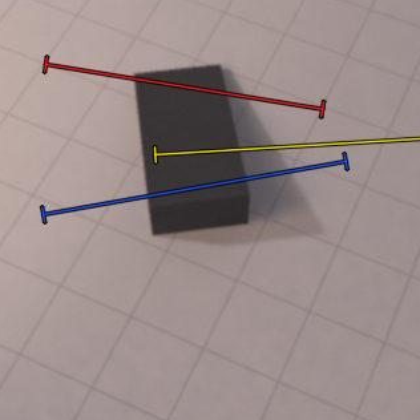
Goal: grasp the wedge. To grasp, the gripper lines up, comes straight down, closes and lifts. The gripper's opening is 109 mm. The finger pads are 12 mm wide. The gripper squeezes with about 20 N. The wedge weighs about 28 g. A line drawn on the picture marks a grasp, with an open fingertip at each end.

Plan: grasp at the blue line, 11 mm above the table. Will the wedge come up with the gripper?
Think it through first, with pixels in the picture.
Open fingertips: [43, 214] and [345, 161]
Way in: clear.
The fingers overlap it by 9 mm from their tips.
Width at the pads: 35 mm
Once gripped, the pads press on it head-on.
Weight: about 28 g
Center of mass: [190, 157], 16 mm horizontally from the middle of where it's gripped
The pads can hold that.
Answer: Yes
